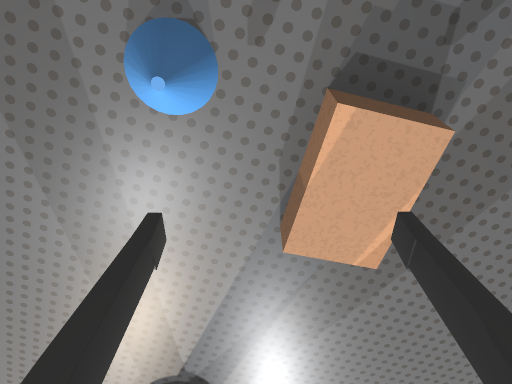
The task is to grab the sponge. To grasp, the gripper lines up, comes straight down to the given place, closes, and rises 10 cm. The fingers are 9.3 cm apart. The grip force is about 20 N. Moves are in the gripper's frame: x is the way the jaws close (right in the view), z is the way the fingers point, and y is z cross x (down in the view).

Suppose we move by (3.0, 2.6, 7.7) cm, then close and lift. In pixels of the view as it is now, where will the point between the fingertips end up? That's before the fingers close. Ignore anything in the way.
(318, 185)

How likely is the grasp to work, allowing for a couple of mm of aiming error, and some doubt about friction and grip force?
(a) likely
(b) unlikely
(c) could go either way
b

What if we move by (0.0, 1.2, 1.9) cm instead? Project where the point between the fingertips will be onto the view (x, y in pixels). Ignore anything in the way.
(275, 221)

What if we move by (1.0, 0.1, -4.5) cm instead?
(323, 320)

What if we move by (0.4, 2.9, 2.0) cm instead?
(283, 248)

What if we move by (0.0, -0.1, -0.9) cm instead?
(280, 238)
